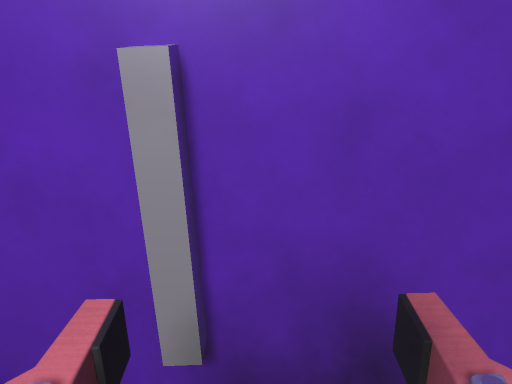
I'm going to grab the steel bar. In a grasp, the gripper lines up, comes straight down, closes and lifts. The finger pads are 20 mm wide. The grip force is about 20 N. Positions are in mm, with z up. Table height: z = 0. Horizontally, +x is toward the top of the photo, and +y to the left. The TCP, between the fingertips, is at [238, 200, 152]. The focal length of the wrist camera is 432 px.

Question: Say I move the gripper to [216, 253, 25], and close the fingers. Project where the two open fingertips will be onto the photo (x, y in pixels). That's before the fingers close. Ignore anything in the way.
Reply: [101, 219] and [234, 216]

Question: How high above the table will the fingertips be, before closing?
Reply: 25 mm

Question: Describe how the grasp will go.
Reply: It's held firmly, and lifts cleanly.
